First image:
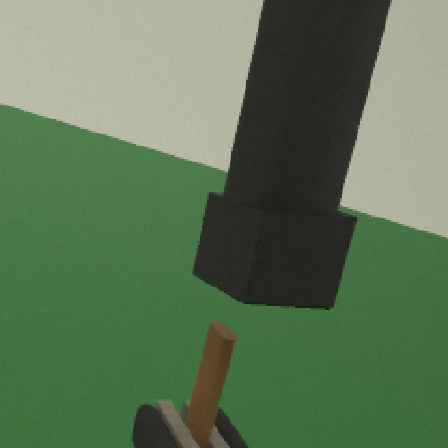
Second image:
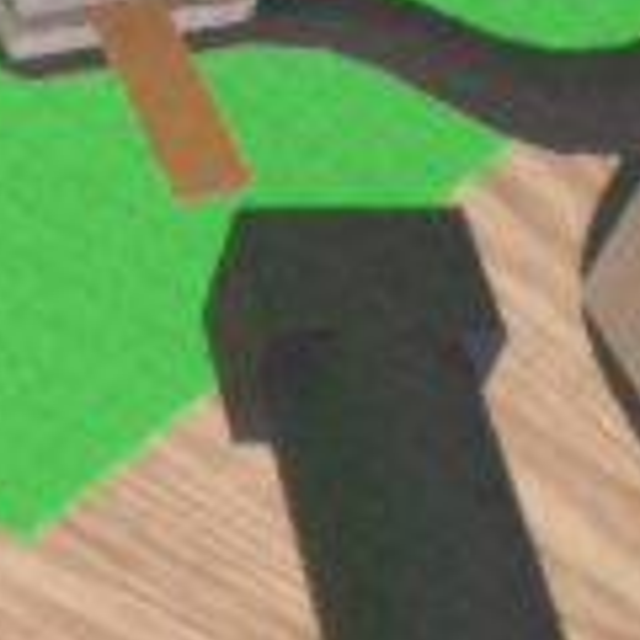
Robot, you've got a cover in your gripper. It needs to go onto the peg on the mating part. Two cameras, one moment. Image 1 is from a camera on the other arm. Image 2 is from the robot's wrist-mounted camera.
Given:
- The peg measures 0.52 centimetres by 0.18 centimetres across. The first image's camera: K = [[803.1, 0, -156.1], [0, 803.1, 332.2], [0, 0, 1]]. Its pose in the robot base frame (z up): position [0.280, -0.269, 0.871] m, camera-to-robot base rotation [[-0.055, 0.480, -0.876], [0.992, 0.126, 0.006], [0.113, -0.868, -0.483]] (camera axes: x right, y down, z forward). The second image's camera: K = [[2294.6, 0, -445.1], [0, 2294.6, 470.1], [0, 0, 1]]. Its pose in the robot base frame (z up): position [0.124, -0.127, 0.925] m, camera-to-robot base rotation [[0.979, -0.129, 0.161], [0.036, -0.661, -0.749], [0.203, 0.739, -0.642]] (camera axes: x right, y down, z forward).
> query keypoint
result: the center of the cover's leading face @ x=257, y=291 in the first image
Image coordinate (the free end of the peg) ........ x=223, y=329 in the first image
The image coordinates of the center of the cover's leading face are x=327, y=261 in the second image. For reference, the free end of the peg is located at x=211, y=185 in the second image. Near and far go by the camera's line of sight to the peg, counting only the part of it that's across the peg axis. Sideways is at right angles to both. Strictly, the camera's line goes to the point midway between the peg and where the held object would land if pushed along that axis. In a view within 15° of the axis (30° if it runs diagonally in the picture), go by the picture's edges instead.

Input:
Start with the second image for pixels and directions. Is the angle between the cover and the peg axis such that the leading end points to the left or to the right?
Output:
Right

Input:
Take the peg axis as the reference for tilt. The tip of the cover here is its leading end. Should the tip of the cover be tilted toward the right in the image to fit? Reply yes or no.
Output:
no

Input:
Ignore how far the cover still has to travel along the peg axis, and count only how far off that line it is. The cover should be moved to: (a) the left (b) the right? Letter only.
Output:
a

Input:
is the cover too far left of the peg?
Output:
no

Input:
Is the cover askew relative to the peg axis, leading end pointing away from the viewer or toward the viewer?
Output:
Away

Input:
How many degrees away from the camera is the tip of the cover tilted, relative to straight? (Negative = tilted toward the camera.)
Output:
9°
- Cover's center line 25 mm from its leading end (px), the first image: x=310, y=65
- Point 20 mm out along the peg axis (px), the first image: x=263, y=175
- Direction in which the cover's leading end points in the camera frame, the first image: [-0.07, 0.95, 0.31]
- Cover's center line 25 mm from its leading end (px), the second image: x=429, y=599
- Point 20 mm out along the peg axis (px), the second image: x=333, y=442
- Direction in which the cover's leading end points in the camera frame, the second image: [-0.01, -0.79, 0.62]
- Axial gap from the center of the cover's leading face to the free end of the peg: 0.8 cm
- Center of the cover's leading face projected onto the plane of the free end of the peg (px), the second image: x=281, y=170
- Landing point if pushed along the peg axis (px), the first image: x=242, y=347

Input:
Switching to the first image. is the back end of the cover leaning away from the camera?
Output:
yes

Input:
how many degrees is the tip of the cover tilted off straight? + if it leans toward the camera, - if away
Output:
+11°
